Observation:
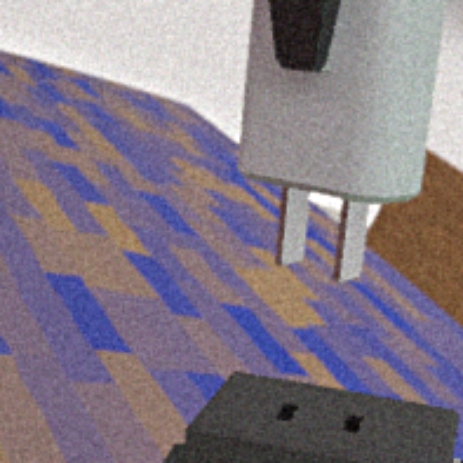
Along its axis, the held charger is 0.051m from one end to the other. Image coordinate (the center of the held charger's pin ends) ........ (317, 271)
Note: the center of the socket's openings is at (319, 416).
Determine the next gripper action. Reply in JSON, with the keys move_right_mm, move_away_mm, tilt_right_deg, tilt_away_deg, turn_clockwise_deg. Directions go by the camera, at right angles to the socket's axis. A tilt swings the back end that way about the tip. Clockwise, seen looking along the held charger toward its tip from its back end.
{"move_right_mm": 3.0, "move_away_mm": -0.6, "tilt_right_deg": 0, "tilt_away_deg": -1, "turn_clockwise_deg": -24}
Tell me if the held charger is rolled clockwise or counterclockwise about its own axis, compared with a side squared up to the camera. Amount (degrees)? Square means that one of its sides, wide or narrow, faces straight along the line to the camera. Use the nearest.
clockwise, 35°
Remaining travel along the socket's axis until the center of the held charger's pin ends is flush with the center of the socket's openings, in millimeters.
28.0 mm
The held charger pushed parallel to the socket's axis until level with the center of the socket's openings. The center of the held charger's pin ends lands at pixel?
(303, 413)
